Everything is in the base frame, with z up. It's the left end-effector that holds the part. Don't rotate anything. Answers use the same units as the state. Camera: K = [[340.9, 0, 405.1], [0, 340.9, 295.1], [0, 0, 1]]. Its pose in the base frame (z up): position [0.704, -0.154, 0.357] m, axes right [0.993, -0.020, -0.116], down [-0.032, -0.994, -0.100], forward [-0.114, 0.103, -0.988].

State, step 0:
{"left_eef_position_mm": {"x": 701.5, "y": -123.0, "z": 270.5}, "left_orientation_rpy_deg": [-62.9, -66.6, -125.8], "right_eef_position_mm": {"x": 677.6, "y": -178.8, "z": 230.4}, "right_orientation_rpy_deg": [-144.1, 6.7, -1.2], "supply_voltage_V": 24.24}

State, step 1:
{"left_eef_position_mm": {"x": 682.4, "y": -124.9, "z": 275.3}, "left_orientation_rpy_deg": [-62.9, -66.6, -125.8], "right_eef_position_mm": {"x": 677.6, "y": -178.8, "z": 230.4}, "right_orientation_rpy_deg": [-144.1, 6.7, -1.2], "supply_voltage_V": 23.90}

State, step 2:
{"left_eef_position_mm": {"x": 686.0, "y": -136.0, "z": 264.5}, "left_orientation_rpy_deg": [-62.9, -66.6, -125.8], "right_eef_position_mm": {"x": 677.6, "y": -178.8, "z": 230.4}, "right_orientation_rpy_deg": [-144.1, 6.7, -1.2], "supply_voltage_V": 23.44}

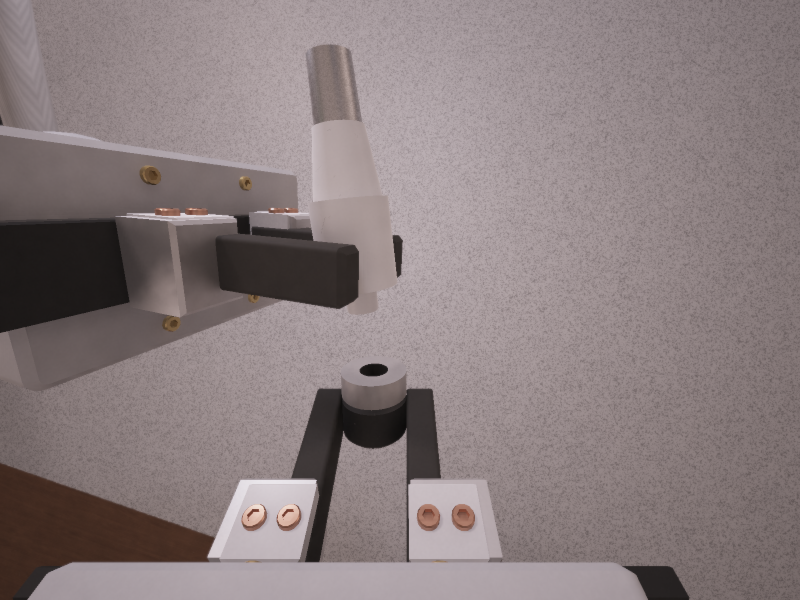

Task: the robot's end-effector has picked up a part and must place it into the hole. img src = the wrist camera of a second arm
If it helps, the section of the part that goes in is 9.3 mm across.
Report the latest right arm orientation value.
[-144.1, 6.7, -1.2]
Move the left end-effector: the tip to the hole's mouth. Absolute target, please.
{"x": 685.3, "y": -155.3, "z": 247.0}
